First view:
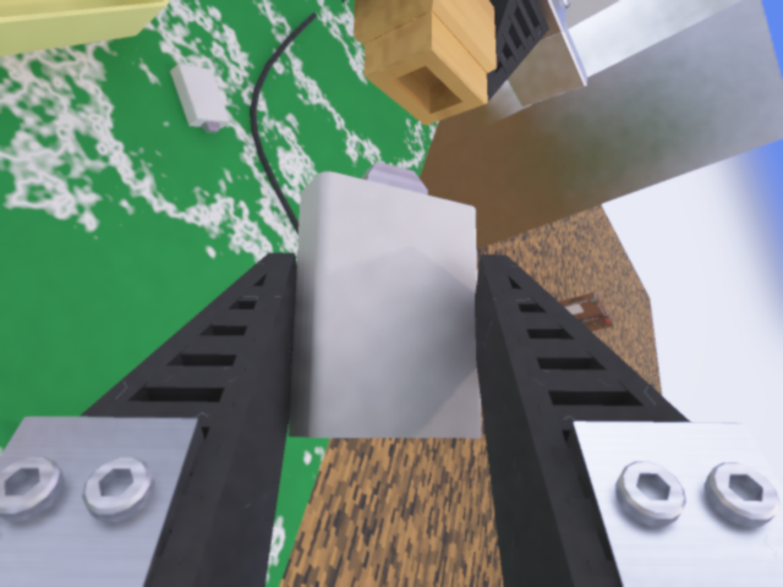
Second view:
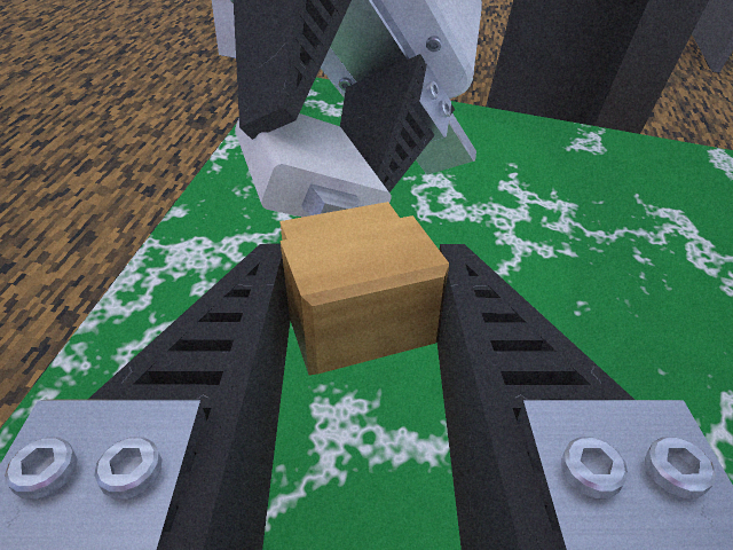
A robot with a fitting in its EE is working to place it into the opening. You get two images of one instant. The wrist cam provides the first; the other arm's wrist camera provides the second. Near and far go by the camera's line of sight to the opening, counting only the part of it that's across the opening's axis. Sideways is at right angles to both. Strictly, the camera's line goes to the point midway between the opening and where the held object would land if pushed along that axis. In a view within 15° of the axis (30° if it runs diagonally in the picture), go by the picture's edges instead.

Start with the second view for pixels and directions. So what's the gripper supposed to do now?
Twist the fitting 25.0° clockwise, as seen from its tail end. Move the fitting 0.0029 m left and 0.0064 m to the near side. Then guide it straight in.
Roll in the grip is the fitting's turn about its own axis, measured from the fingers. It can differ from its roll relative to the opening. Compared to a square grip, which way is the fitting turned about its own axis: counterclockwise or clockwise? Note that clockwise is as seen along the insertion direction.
clockwise
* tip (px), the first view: [390, 170]
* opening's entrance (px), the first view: [428, 91]
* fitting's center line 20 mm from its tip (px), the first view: [389, 277]
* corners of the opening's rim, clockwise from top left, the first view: [390, 80], [425, 65], [463, 101], [430, 114]
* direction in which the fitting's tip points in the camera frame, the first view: [0.01, -0.97, 0.24]
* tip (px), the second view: [336, 213]
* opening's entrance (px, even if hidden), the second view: [336, 242]
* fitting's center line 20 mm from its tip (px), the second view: [314, 173]
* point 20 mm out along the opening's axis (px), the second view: [310, 191]
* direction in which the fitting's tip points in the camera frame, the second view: [0.33, 0.60, -0.73]
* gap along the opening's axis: 0.0169 m
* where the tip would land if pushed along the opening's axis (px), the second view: [361, 257]
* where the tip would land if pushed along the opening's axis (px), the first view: [391, 87]
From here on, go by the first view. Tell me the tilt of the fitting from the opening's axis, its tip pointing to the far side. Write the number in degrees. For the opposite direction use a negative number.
0.0
